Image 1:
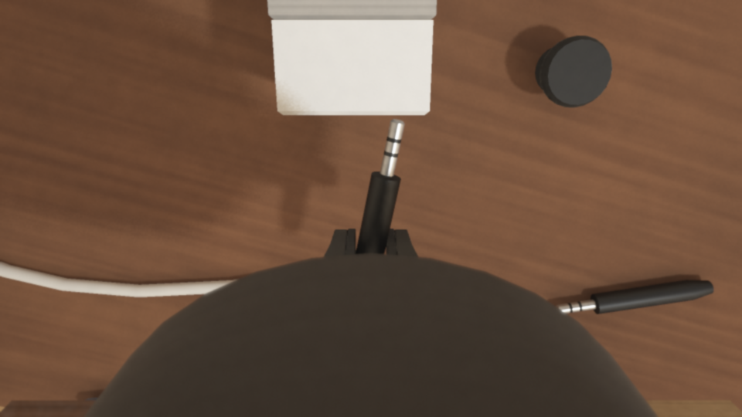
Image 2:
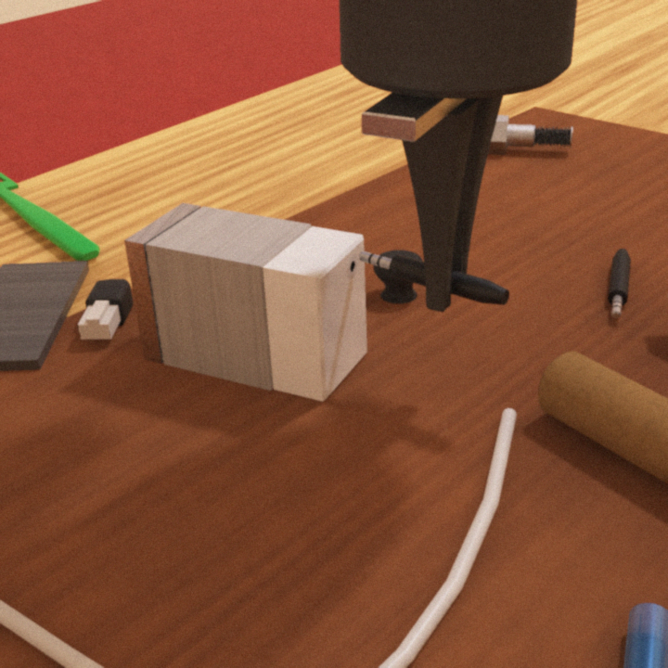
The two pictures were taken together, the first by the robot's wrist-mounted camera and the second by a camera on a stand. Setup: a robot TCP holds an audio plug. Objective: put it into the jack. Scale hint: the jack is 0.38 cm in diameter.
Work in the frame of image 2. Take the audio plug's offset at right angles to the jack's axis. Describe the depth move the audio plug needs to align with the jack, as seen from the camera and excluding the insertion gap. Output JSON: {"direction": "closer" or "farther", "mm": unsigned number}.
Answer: {"direction": "closer", "mm": 1.7}

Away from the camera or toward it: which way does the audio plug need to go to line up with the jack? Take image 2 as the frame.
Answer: toward

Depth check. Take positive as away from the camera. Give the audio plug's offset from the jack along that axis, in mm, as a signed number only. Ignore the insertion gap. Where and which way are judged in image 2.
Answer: +1.7

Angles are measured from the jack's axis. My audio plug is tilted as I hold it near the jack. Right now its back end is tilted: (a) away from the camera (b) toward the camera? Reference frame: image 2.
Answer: b

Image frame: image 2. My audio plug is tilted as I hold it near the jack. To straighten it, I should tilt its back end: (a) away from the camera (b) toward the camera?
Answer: a

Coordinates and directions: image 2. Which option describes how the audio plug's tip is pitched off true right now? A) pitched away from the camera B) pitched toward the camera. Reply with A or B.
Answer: A

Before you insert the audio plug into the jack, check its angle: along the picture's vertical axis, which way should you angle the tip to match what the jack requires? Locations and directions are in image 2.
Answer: Down

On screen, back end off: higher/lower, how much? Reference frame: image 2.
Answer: Lower, 5°

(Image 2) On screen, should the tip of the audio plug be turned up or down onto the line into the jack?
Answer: down

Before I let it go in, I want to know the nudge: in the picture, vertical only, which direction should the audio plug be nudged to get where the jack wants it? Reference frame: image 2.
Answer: Down

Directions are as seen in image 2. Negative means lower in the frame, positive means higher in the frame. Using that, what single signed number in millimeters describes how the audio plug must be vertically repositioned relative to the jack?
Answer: -4.0 mm
